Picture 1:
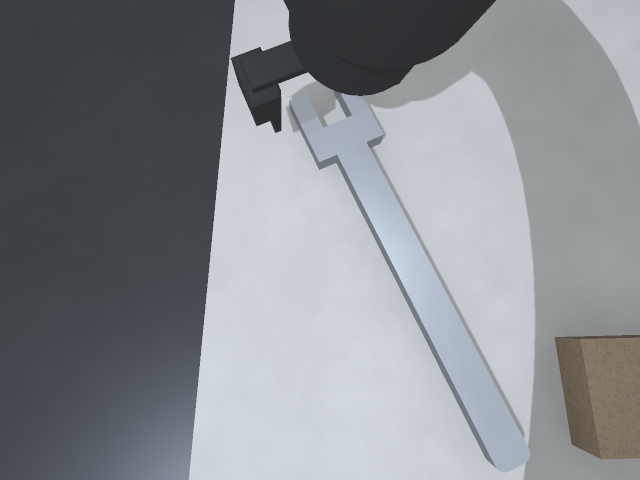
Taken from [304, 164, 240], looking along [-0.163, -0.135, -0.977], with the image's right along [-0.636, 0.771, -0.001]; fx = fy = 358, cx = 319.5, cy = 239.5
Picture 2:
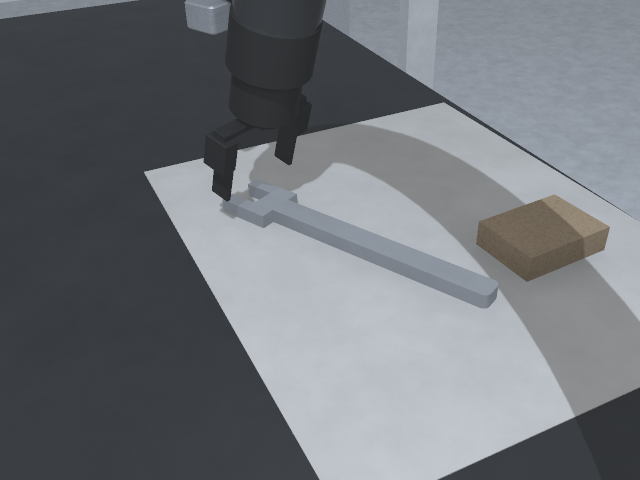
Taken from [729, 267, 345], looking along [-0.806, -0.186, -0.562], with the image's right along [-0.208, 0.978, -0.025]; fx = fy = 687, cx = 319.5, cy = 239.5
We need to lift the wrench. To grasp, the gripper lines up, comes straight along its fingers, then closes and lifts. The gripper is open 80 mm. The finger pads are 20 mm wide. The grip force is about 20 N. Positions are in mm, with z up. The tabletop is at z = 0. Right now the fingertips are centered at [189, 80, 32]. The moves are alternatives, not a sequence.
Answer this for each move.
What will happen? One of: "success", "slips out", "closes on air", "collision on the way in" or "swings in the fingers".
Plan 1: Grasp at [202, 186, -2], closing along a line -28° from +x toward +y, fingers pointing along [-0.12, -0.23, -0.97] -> collision on the way in
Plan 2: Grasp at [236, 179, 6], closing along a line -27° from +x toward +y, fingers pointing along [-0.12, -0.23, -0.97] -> success
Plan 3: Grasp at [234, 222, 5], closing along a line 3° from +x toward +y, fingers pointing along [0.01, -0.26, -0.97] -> collision on the way in
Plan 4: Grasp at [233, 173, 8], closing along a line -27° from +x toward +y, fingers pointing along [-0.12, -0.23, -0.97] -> success
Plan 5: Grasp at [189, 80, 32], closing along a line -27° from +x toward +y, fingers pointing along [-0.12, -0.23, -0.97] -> closes on air
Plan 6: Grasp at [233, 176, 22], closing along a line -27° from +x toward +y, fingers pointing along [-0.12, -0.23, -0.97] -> closes on air
